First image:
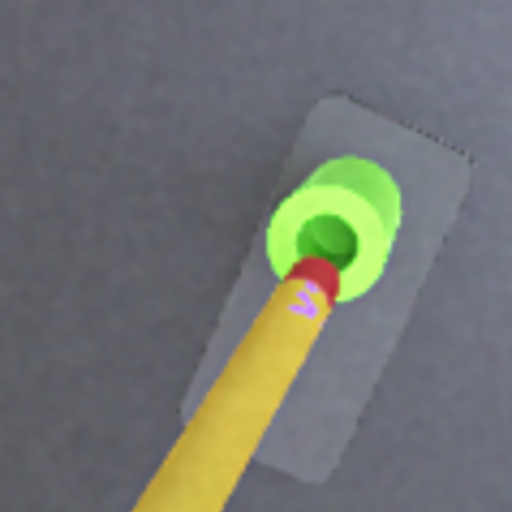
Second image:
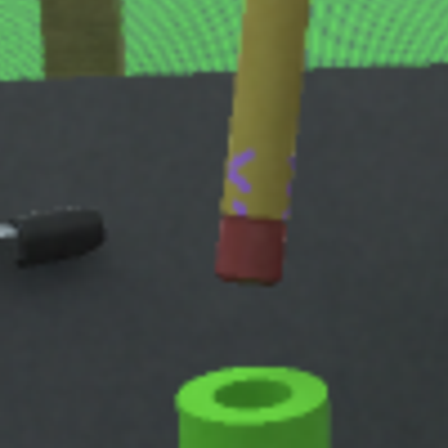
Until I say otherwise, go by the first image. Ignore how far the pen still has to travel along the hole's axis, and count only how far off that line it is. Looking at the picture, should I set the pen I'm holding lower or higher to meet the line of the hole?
higher

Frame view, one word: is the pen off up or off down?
down

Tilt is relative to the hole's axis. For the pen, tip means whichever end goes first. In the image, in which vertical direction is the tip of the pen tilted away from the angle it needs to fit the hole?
Up

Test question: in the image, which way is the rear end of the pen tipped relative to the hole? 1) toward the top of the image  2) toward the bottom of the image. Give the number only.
2

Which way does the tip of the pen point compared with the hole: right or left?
Right

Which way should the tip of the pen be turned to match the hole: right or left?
Left

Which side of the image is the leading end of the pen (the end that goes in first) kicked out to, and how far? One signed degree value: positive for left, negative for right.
-9°
